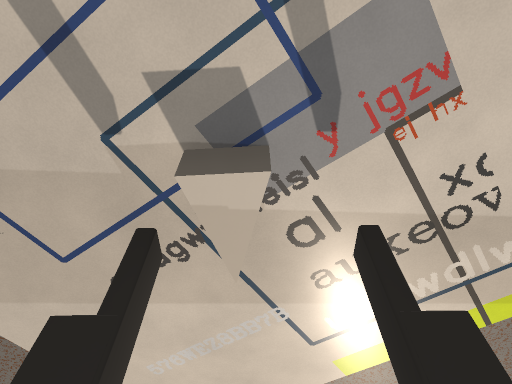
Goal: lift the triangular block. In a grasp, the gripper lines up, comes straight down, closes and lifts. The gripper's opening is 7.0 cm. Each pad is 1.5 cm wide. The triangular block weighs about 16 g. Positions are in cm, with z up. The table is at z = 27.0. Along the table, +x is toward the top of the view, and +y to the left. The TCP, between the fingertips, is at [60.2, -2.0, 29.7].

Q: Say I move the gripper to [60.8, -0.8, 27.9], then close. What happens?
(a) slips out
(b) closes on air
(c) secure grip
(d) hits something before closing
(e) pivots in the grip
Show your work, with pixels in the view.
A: Open fingertips: [135, 200] and [314, 198]
Their height above the table: 0.9 cm
Way in: clear.
The fingers overlap it by 1.1 cm from their tips.
Width at the pads: 2.4 cm
Once gripped, the pads press on it about 15° from head-on.
Weight: about 16 g
Center of mass: [229, 200], 0.0 cm horizontally from the middle of where it's gripped
The pads can hold that.
Answer: c

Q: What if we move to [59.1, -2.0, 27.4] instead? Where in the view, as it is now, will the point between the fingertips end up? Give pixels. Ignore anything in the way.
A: [257, 226]

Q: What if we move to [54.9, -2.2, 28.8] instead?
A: [260, 316]
